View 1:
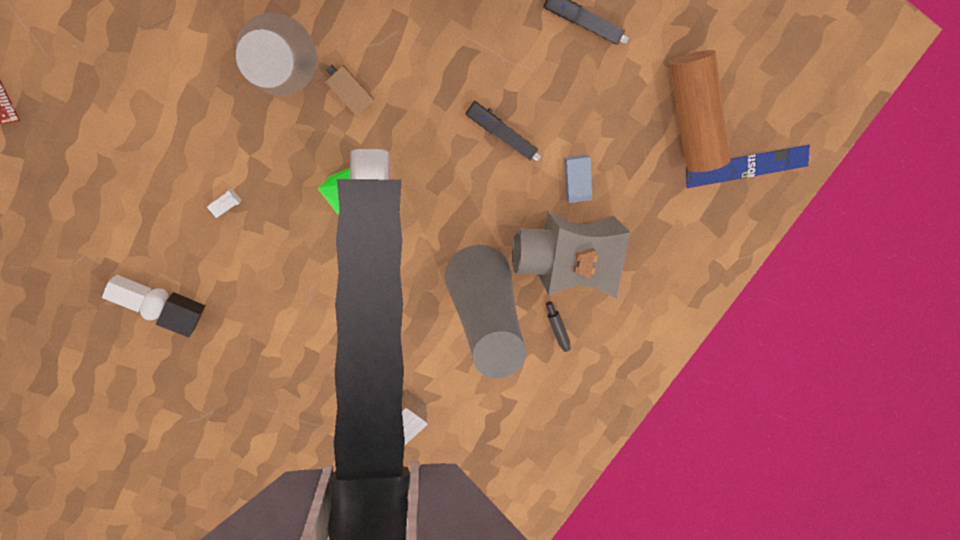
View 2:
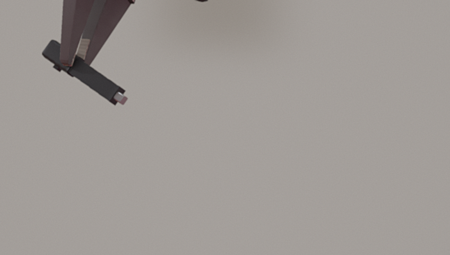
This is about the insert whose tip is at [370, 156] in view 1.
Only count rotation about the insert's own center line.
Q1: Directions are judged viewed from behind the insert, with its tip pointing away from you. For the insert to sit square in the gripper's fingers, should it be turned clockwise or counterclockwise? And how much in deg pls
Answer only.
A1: Counterclockwise, 5 deg

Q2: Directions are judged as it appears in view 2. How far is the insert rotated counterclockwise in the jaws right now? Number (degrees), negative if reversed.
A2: 5

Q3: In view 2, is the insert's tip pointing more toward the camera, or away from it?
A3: Toward
